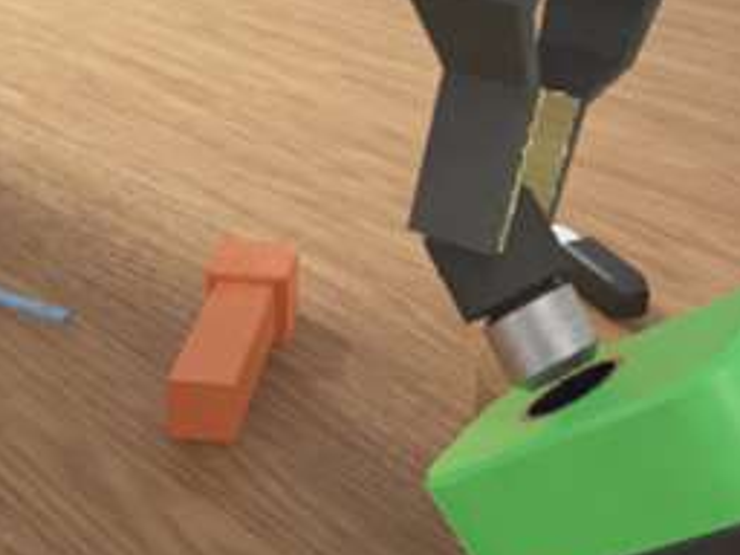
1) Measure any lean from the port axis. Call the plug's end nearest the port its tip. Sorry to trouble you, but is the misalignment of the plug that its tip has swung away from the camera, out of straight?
No
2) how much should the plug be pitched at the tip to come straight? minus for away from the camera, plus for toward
-11°
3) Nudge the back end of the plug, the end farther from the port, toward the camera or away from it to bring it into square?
Toward the camera
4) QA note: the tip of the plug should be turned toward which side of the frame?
Right
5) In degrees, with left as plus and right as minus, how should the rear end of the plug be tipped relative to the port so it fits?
+2°
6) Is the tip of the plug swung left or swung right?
It's swung left.
